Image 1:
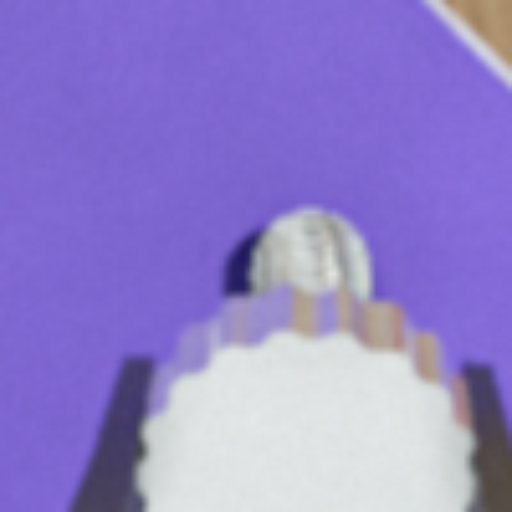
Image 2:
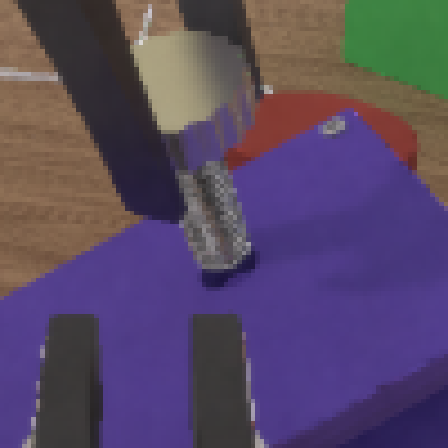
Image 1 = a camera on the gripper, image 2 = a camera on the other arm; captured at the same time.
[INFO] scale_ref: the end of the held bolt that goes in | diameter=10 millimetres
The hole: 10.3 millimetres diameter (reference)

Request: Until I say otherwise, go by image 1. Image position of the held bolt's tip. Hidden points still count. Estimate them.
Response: (311, 259)
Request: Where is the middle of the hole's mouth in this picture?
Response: (279, 282)
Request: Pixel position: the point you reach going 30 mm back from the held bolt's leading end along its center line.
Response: (308, 437)
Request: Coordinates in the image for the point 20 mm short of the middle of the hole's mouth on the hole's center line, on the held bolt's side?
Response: (286, 339)
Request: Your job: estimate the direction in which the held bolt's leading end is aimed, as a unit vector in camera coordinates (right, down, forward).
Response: [-0.01, -0.42, 0.91]
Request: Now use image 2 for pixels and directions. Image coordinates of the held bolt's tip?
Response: (222, 249)
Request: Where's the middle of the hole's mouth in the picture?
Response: (229, 267)
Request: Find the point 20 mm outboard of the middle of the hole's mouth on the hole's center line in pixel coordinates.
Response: (177, 173)
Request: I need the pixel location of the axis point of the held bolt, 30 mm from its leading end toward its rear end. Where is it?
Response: (175, 112)
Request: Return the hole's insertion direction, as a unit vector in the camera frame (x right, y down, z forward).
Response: [0.42, 0.72, 0.56]
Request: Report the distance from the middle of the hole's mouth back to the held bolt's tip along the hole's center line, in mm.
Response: 1.3 mm
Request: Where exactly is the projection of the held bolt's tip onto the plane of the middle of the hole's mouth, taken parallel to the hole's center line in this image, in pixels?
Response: (225, 255)
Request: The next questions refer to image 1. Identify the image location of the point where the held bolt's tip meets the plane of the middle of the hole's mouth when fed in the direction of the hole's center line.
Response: (310, 256)
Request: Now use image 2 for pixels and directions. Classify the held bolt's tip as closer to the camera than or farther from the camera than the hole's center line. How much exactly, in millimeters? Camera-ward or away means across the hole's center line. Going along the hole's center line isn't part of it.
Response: farther, 3.6 mm
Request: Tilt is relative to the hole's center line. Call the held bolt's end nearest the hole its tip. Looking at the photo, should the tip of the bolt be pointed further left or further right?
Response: It should be pointed further right.
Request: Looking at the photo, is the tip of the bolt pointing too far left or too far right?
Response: It's pointing too far left.
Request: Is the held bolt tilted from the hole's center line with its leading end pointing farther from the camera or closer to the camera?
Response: farther
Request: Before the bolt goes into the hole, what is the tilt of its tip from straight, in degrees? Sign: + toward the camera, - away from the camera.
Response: -11.8°
